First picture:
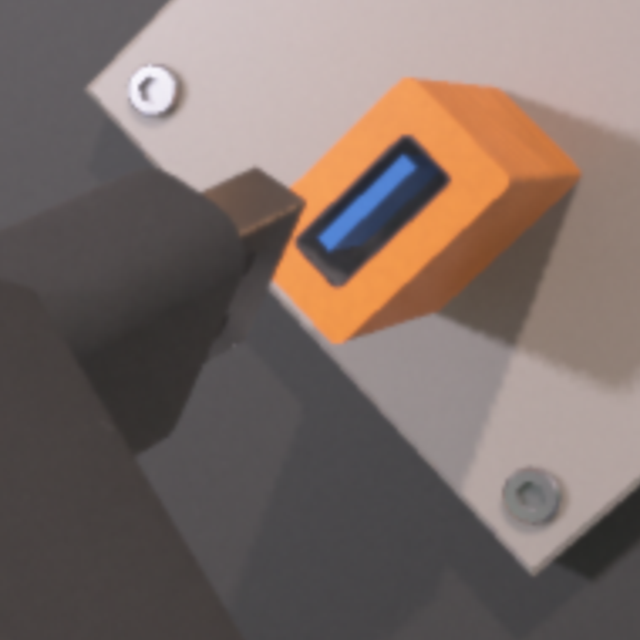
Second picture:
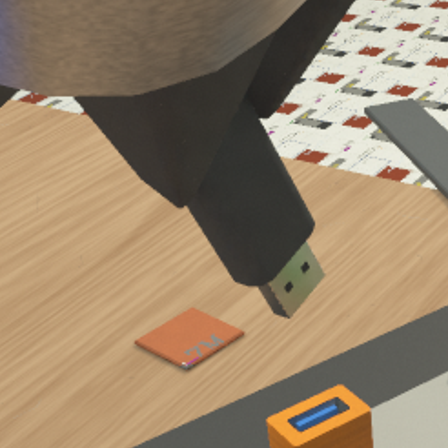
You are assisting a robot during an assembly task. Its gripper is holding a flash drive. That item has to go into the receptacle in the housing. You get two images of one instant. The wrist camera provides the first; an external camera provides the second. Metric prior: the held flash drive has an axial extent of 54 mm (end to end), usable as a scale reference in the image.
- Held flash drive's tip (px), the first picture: [250, 254]
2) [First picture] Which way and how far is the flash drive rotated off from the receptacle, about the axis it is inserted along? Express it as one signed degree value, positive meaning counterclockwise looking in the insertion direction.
+15°
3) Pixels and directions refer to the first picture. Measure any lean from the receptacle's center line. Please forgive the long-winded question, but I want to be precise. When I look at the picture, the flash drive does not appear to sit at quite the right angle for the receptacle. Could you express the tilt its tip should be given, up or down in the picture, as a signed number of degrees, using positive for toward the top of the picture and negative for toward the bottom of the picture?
-14°
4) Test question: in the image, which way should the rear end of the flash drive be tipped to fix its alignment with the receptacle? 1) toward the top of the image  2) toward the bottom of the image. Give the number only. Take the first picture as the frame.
1
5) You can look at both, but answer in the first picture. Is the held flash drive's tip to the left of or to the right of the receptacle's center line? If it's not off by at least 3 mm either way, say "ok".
ok
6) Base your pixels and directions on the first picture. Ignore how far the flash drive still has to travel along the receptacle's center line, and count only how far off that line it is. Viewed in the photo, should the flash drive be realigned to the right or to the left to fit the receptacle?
Right
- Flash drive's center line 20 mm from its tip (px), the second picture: [257, 221]
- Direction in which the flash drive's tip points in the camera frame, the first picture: [0.64, -0.25, 0.73]
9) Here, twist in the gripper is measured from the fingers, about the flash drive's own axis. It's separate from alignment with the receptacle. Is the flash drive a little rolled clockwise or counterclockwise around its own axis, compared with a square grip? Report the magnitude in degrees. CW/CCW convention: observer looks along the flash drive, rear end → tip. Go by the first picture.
2° counterclockwise
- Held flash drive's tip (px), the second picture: [300, 294]
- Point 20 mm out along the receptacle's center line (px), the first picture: [305, 219]
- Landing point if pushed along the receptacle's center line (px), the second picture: [313, 420]
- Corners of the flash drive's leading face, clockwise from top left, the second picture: [309, 270], [326, 275], [290, 319], [273, 314]
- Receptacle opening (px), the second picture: [318, 414]
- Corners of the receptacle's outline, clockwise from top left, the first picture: [295, 242], [406, 135], [449, 179], [337, 287]
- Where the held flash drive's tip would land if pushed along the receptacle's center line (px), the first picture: [361, 236]
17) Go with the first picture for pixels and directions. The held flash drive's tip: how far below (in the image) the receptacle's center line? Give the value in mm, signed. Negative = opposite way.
2.0
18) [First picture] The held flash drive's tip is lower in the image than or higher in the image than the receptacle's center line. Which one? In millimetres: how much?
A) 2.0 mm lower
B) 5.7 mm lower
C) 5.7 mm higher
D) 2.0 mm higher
A
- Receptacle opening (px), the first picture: [371, 211]
